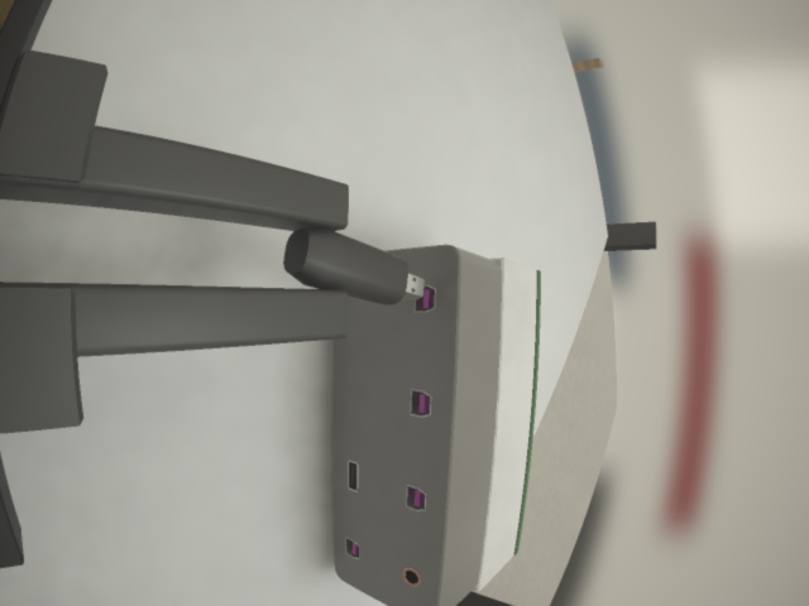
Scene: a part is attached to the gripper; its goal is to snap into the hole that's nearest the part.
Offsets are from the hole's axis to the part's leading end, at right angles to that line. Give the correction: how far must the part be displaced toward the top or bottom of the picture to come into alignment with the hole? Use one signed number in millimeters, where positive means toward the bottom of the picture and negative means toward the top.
+2.9 mm
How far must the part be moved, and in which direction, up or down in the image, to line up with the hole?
2.9 mm down
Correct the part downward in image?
Yes
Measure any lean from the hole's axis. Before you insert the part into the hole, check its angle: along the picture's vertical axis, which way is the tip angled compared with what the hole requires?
Down
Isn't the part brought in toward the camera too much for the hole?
Yes
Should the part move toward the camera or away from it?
away
